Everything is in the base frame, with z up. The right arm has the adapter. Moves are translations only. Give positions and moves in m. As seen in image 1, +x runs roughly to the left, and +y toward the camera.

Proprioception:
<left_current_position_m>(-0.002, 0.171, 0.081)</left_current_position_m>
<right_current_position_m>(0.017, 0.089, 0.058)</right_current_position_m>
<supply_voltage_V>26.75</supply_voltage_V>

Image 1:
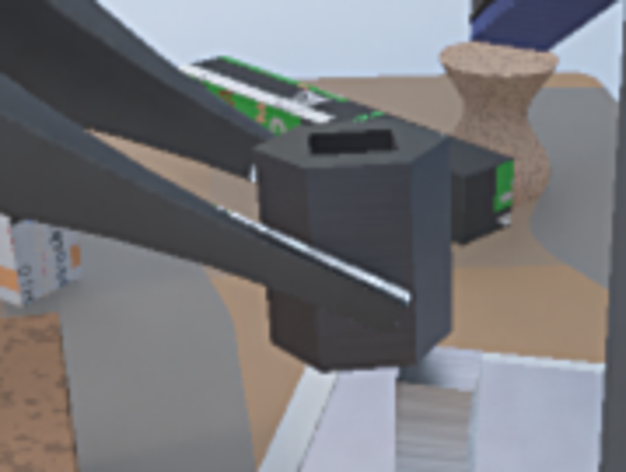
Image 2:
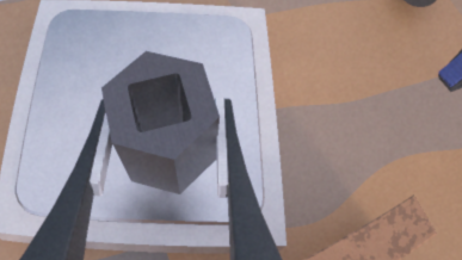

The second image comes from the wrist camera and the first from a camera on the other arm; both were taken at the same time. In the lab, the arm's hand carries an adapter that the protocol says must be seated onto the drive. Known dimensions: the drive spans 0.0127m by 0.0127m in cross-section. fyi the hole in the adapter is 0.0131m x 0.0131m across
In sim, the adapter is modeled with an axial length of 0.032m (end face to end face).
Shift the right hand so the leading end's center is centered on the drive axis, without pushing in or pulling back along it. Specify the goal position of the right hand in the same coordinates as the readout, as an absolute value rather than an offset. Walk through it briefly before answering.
Now at (0.017, 0.089, 0.058)
Move by (-0.013, 0.001, 0.000)
x: 0.017 - 0.013 = 0.004
y: 0.089 + 0.001 = 0.090
z: 0.058 + 0.000 = 0.058
=> (0.004, 0.090, 0.058)
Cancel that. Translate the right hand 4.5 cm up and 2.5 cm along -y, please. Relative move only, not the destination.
(0.000, -0.025, 0.045)
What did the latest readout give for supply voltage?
26.75 V
